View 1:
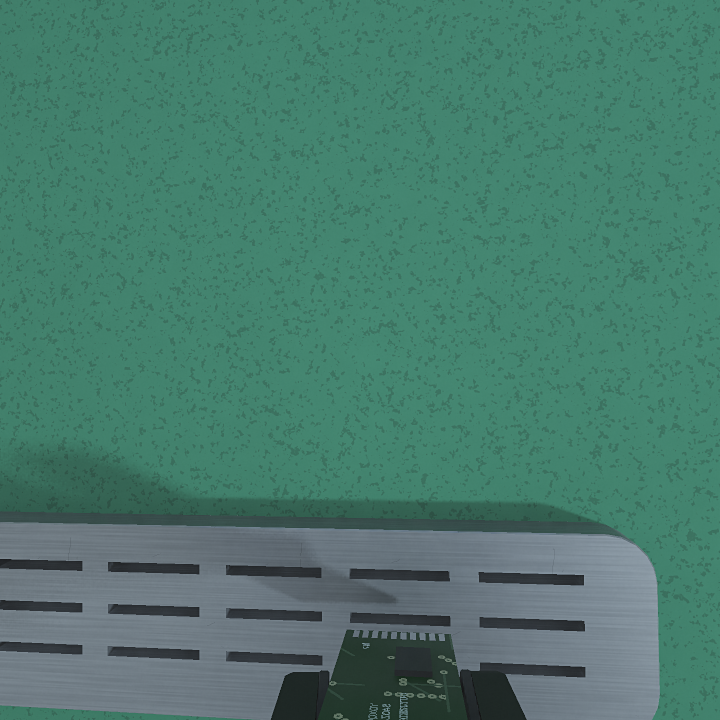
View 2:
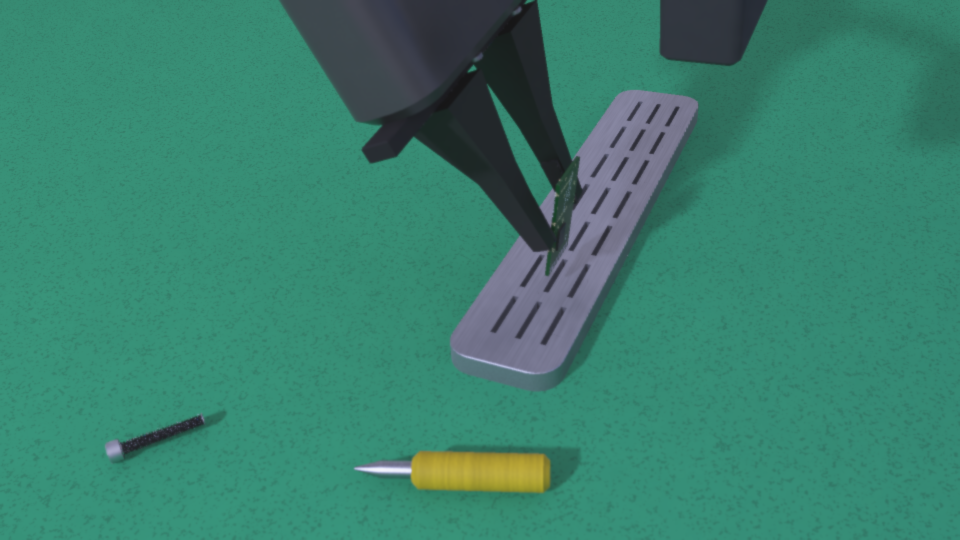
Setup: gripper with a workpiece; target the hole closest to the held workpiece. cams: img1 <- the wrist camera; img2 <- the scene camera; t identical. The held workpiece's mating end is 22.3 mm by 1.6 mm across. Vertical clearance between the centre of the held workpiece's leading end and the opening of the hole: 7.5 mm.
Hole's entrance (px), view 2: (555, 275)
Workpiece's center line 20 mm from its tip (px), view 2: (561, 220)
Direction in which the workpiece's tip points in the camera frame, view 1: [0.10, 0.14, 0.98]
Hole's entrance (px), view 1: (399, 619)
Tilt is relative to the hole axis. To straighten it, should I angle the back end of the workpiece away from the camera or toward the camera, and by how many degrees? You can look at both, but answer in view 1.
Away from the camera, 6.9 degrees
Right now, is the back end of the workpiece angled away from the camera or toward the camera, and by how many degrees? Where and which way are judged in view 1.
Toward the camera, 6.9 degrees
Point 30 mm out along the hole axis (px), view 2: (554, 214)
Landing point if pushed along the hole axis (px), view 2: (556, 275)
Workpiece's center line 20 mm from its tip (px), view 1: (395, 682)
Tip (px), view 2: (556, 260)
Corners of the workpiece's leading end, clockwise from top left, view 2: (563, 245), (567, 246), (548, 276), (544, 275)
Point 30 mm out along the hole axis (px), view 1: (397, 708)
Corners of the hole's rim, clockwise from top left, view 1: (349, 612), (450, 616), (450, 626), (349, 622)
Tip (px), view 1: (398, 635)
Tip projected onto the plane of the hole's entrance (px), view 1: (398, 618)
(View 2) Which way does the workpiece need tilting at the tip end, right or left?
Right
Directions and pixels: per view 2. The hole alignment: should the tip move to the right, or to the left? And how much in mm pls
0.4 mm left
